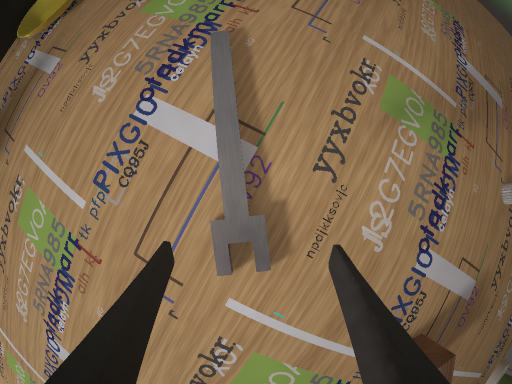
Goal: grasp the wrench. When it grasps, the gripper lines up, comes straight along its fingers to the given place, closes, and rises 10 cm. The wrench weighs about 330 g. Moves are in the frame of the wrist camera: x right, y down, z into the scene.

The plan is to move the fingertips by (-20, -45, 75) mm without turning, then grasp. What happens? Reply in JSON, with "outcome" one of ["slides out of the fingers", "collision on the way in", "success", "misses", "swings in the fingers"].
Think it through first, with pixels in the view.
Open fingertips: (182, 164) and (270, 165)
Their height above the table: 9 mm
Way in: clear.
The fingers overlap it by 5 mm from their tips.
Width at the pads: 18 mm
Once gripped, the pads press on it about 10° from head-on.
Weight: about 330 g
Center of mass: (229, 144)
The pads can hold that.
Answer: {"outcome": "success"}
